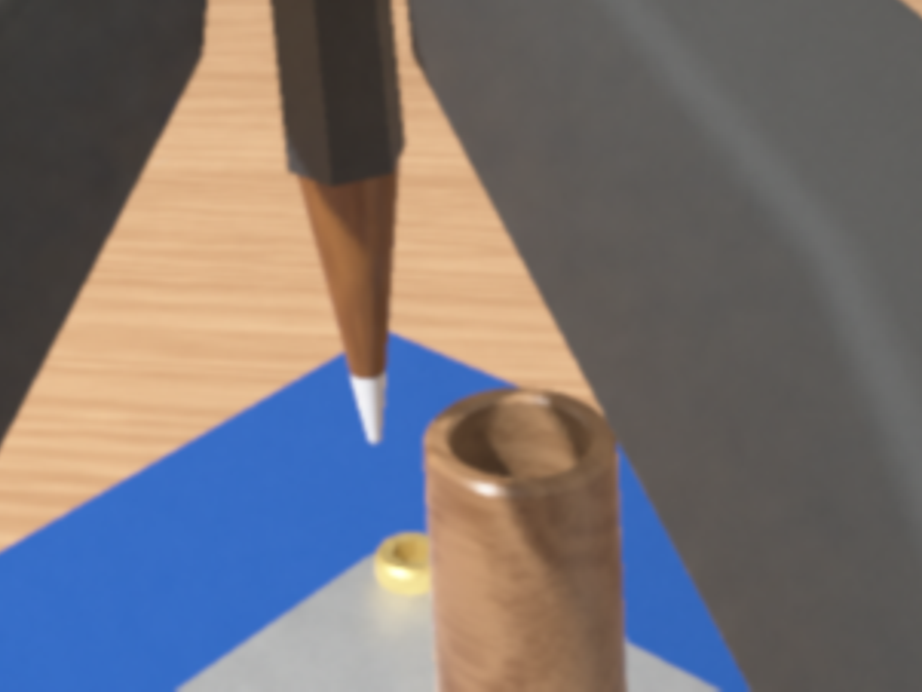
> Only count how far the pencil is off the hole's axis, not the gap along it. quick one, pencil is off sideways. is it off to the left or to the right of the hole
to the left
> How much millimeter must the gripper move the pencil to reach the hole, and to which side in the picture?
10 mm to the right
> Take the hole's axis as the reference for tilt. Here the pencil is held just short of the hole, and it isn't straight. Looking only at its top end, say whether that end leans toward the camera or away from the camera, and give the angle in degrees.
Toward the camera, 2°
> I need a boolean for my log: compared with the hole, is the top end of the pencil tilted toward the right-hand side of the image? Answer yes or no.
no
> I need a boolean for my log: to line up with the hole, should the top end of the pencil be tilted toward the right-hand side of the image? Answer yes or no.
yes
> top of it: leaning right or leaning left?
left
